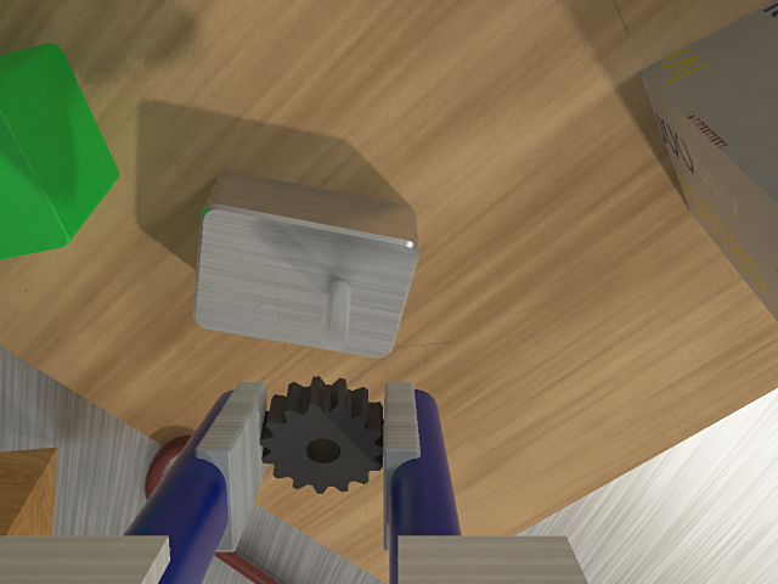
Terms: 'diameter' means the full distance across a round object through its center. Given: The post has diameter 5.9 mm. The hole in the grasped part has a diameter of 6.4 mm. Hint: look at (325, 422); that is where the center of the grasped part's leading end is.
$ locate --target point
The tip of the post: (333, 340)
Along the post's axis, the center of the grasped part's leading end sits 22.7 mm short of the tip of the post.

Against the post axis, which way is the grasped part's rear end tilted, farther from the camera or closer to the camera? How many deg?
0.0°

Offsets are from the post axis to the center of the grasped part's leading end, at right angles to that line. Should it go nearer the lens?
Yes

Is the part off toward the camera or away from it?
away
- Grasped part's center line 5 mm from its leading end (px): (324, 441)
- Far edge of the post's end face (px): (332, 350)
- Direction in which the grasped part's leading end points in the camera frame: [-0.01, -0.56, 0.83]
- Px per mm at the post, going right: 4.6
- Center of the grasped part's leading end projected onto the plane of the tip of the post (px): (333, 348)
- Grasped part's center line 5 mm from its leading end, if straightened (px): (323, 441)
